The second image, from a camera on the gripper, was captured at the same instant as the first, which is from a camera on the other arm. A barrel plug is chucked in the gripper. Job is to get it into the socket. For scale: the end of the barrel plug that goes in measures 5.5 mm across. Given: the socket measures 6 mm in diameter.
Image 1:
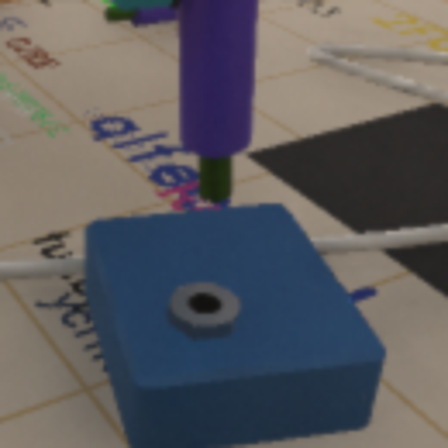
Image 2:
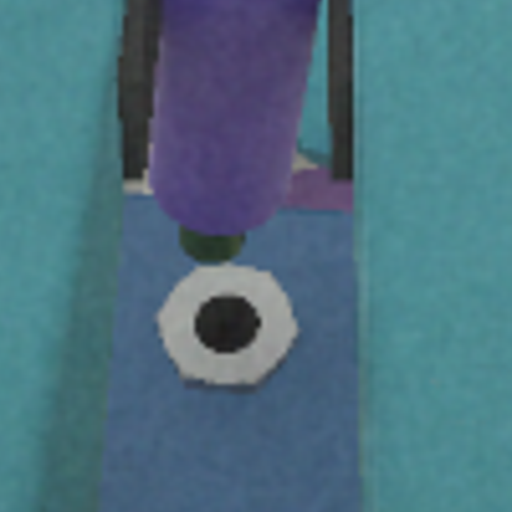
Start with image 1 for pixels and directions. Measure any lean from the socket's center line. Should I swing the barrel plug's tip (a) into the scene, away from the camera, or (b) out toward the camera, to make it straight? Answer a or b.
b
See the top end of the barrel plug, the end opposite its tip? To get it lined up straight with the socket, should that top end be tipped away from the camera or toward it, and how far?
Away from the camera, 5.6 degrees.
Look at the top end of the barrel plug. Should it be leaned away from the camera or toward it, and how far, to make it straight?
Away from the camera, 5.6 degrees
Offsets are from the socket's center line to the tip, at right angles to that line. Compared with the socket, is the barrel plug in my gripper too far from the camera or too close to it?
It's too far from the camera.
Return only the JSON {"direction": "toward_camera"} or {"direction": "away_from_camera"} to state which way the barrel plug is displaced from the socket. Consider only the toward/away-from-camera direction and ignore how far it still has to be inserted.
{"direction": "away_from_camera"}
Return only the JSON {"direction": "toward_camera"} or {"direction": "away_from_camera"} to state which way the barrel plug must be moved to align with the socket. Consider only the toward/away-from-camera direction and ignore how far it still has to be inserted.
{"direction": "toward_camera"}
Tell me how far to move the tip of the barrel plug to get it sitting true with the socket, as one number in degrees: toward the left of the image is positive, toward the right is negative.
3.4°
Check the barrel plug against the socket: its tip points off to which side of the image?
Right
